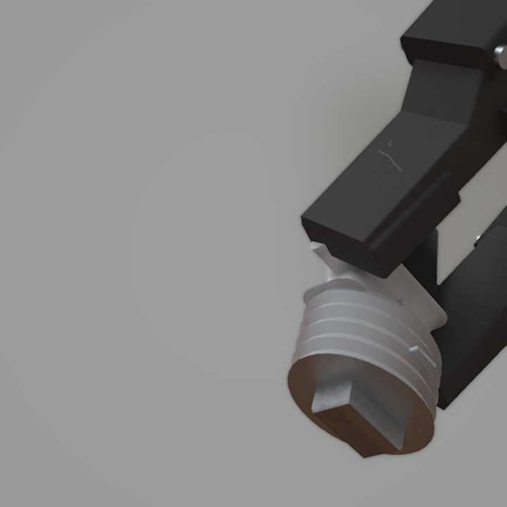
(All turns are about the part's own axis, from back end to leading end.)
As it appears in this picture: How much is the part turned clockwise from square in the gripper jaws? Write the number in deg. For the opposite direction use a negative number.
-16
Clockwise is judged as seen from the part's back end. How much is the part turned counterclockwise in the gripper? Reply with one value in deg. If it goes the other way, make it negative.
-16
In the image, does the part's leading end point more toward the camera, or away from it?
Toward
